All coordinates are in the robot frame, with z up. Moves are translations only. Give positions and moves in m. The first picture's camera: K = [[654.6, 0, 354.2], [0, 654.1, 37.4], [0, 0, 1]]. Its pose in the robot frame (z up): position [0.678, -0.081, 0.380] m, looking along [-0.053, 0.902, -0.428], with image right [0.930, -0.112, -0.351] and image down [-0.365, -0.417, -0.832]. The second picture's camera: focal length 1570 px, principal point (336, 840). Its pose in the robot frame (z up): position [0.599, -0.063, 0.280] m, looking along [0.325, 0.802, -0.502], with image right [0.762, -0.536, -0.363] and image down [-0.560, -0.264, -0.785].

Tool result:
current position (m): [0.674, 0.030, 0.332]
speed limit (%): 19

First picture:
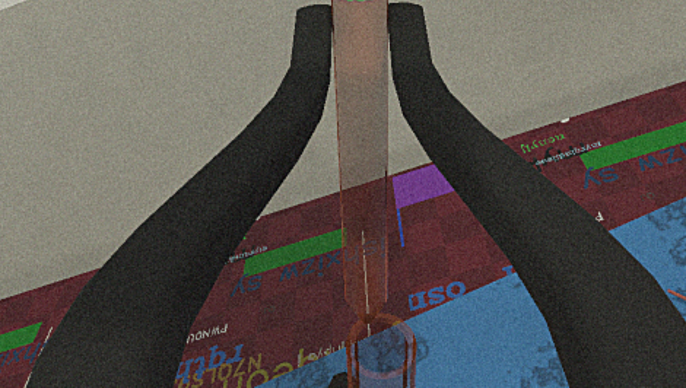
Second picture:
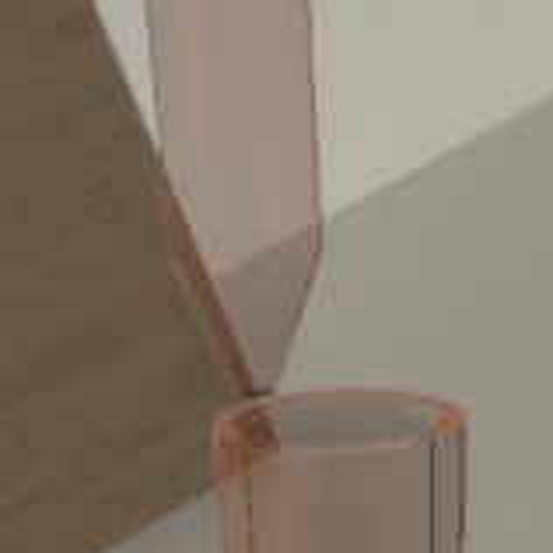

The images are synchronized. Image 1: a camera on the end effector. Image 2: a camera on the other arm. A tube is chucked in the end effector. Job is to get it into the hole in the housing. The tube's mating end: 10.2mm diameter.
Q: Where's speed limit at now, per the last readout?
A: 19%
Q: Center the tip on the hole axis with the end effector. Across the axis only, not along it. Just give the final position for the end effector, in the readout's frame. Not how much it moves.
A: [0.676, 0.024, 0.330]
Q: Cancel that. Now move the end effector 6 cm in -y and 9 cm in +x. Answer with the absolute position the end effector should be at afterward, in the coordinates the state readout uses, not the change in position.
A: [0.764, -0.030, 0.332]
